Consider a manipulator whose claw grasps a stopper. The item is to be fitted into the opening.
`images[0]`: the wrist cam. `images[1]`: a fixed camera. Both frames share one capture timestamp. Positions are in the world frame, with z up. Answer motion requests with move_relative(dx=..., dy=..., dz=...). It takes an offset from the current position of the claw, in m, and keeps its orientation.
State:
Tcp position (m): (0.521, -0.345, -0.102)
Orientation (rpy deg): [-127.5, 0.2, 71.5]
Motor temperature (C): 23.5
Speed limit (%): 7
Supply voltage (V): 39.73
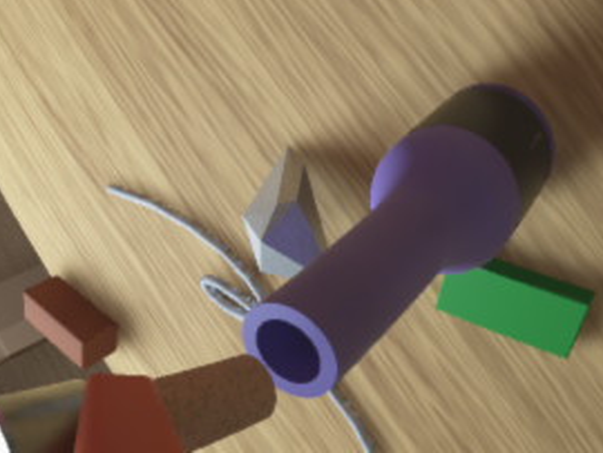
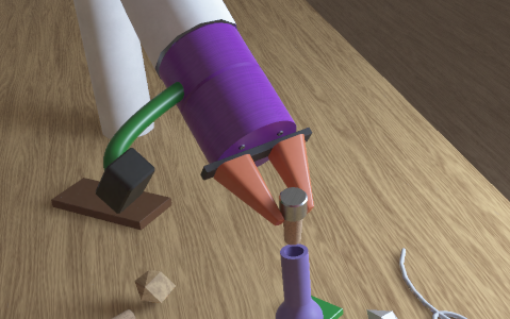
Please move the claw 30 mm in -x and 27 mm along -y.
move_relative(dx=-0.030, dy=-0.027, dz=0.000)
